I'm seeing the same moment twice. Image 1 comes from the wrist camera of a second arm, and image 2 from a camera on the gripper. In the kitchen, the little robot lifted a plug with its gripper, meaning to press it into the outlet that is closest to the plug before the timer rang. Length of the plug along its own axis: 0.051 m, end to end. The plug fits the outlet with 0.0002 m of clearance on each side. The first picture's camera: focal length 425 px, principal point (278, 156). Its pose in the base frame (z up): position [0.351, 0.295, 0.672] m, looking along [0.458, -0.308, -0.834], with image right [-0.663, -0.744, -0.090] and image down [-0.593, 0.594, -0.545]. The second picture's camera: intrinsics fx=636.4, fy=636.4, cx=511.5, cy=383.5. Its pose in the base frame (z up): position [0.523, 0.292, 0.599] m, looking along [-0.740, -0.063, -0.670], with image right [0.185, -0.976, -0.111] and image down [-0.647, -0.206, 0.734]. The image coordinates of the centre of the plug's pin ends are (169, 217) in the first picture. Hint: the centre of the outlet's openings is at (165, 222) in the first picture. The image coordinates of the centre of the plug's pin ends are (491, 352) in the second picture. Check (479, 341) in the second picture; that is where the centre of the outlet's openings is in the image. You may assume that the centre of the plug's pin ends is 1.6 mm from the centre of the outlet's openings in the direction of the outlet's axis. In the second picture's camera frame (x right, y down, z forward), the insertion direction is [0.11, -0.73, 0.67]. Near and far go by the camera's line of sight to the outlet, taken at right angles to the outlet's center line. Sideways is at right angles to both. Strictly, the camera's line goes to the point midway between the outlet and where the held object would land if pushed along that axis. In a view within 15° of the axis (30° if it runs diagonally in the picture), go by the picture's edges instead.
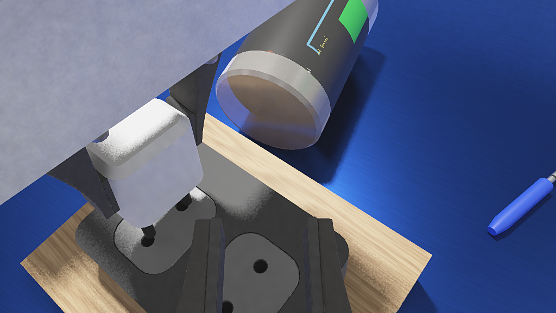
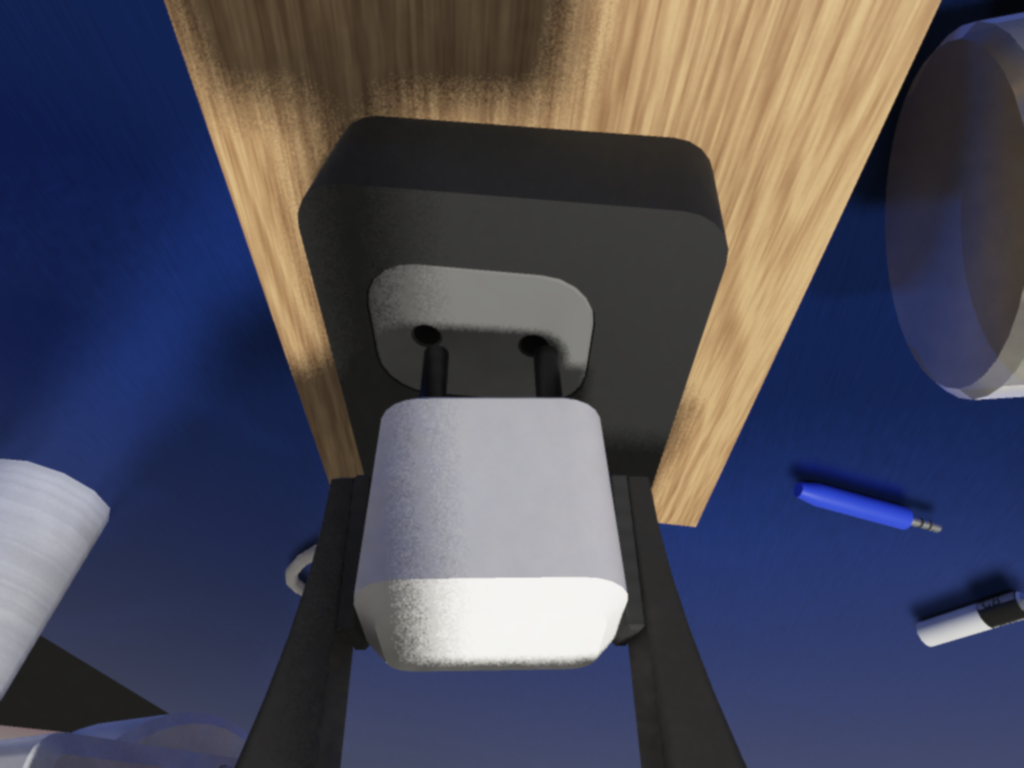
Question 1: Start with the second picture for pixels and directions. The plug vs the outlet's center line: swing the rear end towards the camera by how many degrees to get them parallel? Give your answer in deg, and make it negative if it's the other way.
-2
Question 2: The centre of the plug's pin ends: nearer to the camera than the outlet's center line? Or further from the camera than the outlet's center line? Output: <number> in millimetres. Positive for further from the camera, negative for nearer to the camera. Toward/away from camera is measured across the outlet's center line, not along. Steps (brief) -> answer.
The second picture: tip at (491, 352), outlet at (479, 341)
The first picture: tip at (169, 217), outlet at (165, 222)
Let g be the gap along the axis, d the offset away from the second picture's camera, and s the offset to the right in the second picture
s ≈ 2.3 mm
In the second picture it looks 1.4 mm out along the axis: 0.7 g + 0.71 d - 0.01 s = 1.4
In the first picture it looks 0.6 mm out along the axis: 0.52 g - 0.85 d + 0.04 s = 0.6
Solving: g = 1.6 mm, d = 0.4 mm
Answer: 0.4
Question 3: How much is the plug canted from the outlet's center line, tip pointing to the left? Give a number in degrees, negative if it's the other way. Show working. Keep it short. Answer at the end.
Tip at (491, 352)
50 mm back along its center line: (491, 638)
If it were straight, that would be at (436, 639)
The difference has a component of 53.1 px to the right
At about 8.23 px/mm, that's 53.1 / 8.23 = 6.5 mm
Its rear end leans asin(6.5 / 50) = 7° that way, so its tip points to the left
Answer: 7
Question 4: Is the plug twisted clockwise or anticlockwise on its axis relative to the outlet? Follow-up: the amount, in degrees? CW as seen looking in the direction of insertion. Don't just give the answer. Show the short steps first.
Across its tip, its midline runs from (424, 352) to (557, 352)
Matched to the outlet, that would run from (424, 352) to (557, 352)
So it's rolled about 0°
Answer: 0°
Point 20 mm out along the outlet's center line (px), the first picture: (148, 199)
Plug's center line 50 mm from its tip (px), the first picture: (133, 131)
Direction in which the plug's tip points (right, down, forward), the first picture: [0.02, 0.64, 0.77]
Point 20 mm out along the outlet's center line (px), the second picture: (461, 430)
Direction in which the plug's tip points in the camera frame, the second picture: [-0.02, -0.72, 0.69]
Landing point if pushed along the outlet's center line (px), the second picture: (492, 345)
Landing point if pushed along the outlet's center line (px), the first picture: (170, 219)
